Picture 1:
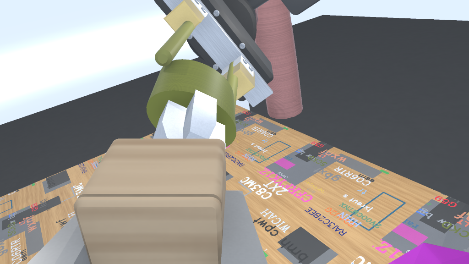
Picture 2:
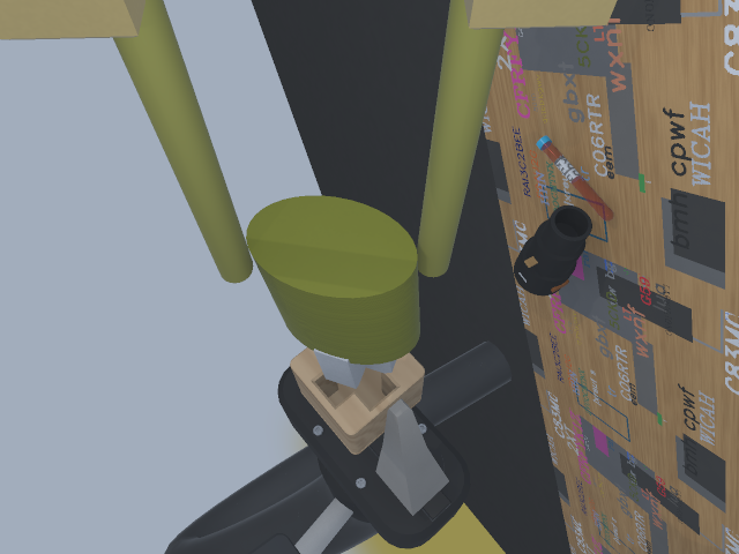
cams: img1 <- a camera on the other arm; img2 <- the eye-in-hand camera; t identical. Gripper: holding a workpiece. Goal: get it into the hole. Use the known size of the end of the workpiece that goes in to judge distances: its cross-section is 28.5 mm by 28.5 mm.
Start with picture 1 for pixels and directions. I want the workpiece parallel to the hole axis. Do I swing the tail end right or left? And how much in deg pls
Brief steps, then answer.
Leading end at (187, 155)
50 mm back along its center line: (195, 101)
If it were straight, that would be at (200, 103)
The difference has a component of 5.3 px left
At about 1.94 px/mm, that's 5.3 / 1.94 = 2.7 mm
Its tail end leans asin(2.7 / 50) = 3° that way, so its leading end points right
=> right, 3 degrees
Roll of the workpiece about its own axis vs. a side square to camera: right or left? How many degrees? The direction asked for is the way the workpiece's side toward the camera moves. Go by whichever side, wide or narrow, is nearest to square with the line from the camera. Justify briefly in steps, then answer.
Across its leading end, its midline runs from (162, 145) to (211, 165)
Square to the camera, that would run from (160, 152) to (214, 159)
So it's rolled about 18° right
=> right, 18 degrees
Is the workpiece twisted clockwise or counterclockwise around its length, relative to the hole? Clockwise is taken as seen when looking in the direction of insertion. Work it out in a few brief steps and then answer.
Across its leading end, its midline runs from (162, 145) to (211, 165)
Matched to the hole, that would run from (161, 156) to (214, 155)
So it's rolled about 29° counterclockwise
=> counterclockwise
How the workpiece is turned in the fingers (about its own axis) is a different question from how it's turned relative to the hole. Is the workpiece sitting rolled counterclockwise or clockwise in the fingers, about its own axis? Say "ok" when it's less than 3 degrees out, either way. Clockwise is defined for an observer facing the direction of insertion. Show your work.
Across its leading end, its midline runs from (162, 145) to (211, 165)
Square in the fingers, that would run from (169, 138) to (205, 171)
So it's rolled about 23° clockwise
=> clockwise
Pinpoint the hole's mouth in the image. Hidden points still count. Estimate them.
(173, 183)
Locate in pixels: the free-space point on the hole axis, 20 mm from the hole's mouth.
(181, 153)
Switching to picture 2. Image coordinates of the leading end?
(359, 353)
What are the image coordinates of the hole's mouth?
(356, 366)
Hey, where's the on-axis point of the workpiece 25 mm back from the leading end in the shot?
(350, 322)
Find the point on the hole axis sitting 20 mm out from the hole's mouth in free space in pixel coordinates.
(353, 346)
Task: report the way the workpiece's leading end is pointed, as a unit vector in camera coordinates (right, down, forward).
[0.09, 0.50, 0.86]
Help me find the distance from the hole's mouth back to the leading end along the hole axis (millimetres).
18.3 mm
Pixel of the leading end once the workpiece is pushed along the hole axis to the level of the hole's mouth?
(361, 372)
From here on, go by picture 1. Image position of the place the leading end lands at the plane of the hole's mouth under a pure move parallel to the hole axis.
(181, 183)
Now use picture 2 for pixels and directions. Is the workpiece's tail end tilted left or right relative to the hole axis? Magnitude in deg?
left, 3 degrees
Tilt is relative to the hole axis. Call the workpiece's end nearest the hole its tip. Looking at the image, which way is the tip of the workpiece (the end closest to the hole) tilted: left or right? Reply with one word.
right
